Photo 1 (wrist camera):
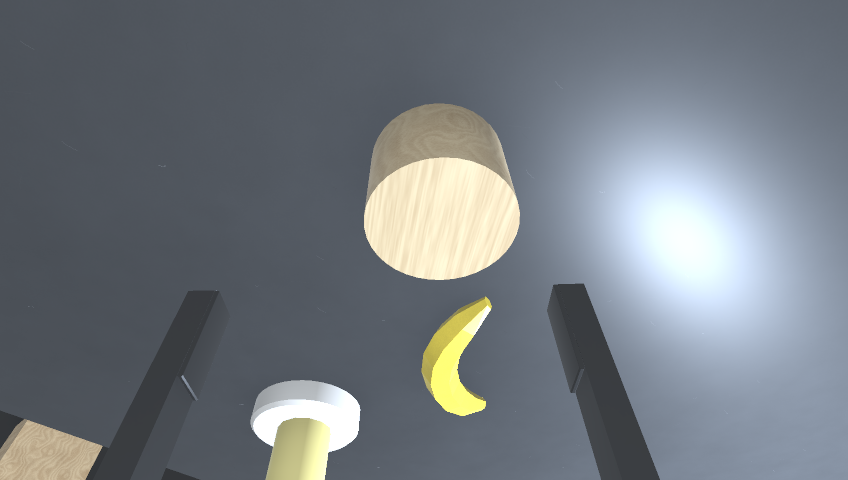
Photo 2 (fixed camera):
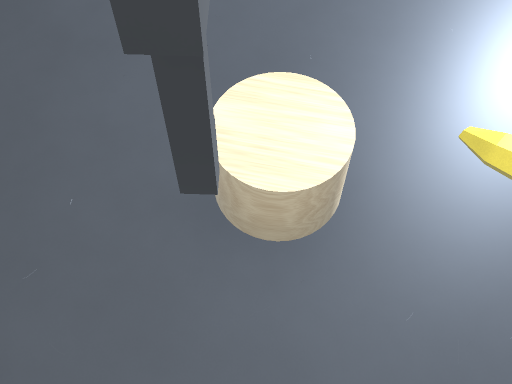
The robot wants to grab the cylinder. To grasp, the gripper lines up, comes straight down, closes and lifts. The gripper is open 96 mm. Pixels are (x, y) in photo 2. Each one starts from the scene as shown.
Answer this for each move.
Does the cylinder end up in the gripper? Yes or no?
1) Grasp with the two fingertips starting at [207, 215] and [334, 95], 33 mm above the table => Yes
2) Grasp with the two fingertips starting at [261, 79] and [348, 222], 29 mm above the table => Yes
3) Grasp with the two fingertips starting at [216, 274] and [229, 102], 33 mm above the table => No
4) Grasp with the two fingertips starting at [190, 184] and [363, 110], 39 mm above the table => Yes
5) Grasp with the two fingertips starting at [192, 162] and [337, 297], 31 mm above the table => No
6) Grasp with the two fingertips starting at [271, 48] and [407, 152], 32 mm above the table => No
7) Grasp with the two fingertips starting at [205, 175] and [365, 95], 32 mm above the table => Yes
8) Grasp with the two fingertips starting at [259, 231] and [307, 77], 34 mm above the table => Yes
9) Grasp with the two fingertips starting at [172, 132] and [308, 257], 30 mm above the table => No
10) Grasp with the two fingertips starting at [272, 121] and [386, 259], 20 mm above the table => No
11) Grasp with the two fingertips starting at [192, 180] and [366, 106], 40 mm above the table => Yes
